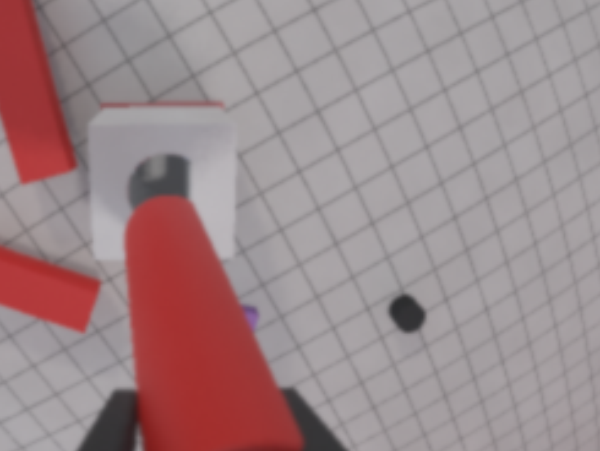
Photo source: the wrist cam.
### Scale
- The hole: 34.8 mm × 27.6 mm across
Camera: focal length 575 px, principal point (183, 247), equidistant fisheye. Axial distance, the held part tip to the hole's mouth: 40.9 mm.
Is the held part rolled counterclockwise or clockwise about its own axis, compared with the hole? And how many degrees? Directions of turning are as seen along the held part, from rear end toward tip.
0.0°

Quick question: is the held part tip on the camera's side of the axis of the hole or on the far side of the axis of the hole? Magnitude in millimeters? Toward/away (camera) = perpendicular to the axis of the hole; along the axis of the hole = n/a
7 mm to the far side

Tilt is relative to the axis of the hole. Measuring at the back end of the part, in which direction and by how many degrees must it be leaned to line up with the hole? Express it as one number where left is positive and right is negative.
+4.9°

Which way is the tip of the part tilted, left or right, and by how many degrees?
Left, 4.9 degrees

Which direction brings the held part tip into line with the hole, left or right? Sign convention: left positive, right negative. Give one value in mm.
0

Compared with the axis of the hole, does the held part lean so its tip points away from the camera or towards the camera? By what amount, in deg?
2.0° towards

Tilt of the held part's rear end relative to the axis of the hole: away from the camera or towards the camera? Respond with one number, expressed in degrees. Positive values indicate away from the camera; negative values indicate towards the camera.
2.0

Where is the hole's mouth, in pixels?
(167, 192)

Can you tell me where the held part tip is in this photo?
(167, 237)

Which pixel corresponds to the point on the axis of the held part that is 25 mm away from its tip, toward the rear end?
(175, 263)

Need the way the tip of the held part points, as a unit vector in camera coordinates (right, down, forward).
[-0.12, -0.37, 0.92]

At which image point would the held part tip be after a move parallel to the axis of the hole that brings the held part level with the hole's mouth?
(166, 207)

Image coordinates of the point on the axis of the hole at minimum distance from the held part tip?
(168, 220)
